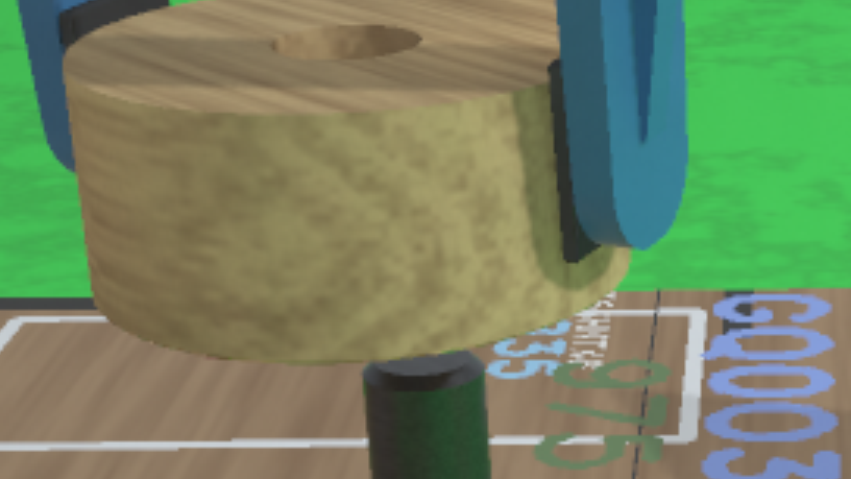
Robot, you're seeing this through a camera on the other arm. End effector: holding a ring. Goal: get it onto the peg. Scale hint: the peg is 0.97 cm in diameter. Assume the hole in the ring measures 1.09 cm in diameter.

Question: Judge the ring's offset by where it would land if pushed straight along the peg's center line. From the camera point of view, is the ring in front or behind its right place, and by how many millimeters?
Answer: In front, 5.8 mm

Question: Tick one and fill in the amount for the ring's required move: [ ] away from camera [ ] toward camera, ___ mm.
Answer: Away from camera, 5.8 mm

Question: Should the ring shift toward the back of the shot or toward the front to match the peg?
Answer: Toward the back

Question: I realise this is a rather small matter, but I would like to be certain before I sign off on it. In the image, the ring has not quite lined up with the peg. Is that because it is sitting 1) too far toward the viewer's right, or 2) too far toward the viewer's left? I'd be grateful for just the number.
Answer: 2

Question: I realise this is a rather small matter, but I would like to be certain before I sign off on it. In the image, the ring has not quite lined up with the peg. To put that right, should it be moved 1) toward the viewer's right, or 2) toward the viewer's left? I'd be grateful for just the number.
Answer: 1
